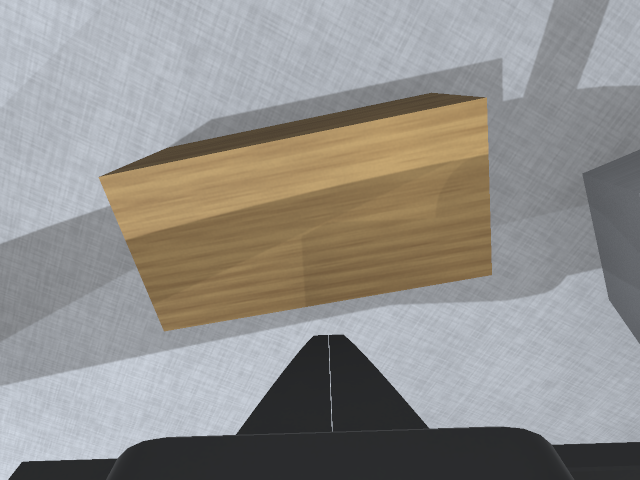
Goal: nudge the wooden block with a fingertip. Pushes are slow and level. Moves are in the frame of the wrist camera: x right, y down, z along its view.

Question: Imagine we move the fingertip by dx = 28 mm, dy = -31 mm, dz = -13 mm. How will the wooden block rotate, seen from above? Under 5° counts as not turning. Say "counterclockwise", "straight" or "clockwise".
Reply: counterclockwise

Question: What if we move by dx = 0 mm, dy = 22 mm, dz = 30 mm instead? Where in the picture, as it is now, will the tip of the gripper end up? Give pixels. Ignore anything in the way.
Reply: (327, 375)

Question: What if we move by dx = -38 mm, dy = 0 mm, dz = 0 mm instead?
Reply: (218, 342)

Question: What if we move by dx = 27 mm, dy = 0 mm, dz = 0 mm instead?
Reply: (406, 342)
